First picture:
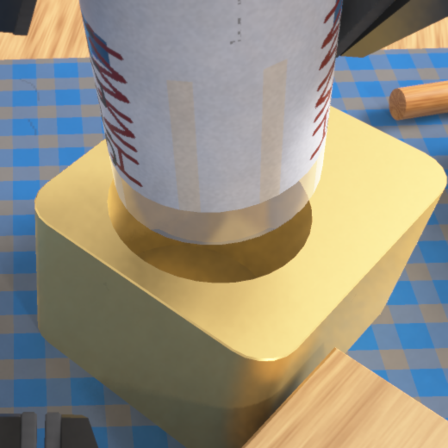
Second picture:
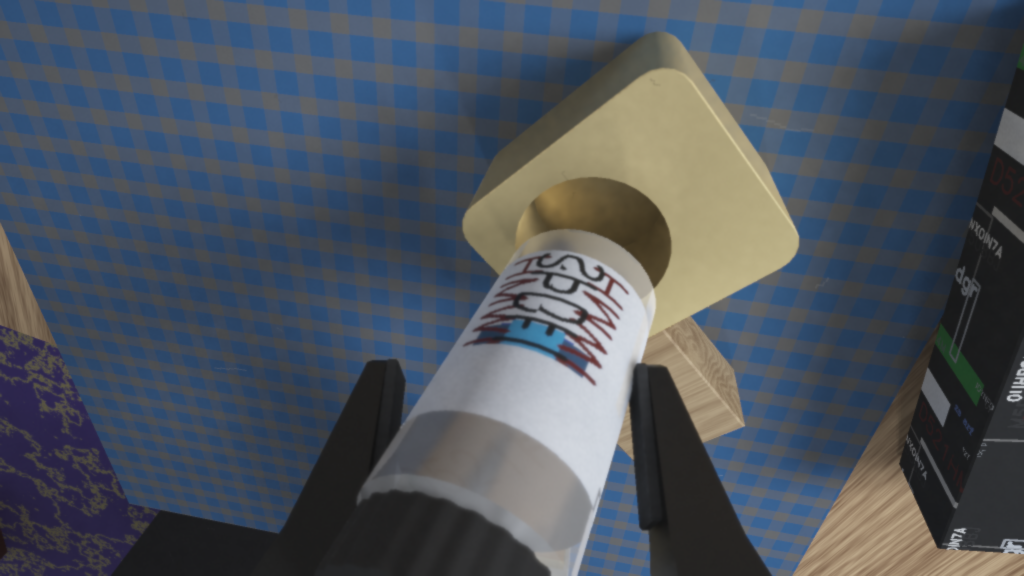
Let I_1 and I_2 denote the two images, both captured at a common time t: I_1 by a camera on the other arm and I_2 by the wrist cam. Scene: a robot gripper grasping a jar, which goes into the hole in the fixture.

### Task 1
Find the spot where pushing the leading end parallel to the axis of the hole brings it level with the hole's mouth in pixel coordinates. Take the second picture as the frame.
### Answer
(584, 262)
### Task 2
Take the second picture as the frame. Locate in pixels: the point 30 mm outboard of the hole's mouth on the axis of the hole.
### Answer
(583, 315)
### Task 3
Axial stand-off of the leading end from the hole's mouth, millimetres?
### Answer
14 mm
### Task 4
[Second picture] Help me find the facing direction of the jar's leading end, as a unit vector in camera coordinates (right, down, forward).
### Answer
[0.35, -0.58, 0.74]
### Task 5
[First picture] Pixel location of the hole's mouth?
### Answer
(208, 204)
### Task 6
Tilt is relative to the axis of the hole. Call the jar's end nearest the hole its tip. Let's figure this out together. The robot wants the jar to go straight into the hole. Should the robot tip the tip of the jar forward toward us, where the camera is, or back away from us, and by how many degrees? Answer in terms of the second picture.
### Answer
Back away from us, 5 degrees.
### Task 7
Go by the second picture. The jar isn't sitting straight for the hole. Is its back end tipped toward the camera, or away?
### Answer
Away
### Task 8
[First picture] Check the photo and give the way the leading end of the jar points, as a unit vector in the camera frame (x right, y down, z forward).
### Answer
[0.20, 0.52, 0.83]
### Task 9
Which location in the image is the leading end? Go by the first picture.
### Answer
(215, 168)
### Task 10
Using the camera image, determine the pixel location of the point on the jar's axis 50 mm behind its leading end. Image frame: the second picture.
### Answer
(508, 444)
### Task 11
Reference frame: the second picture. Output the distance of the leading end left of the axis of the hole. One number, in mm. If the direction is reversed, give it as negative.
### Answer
1
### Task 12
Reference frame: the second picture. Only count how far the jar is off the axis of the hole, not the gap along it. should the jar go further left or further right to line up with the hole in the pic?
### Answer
further right
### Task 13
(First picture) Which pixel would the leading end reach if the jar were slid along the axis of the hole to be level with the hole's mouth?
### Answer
(204, 219)
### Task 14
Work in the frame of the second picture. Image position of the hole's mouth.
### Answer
(591, 249)
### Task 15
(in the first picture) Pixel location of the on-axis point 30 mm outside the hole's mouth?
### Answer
(233, 82)
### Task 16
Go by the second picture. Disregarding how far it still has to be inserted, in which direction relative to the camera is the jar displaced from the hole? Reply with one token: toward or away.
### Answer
away
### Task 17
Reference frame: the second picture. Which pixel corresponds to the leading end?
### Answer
(580, 290)
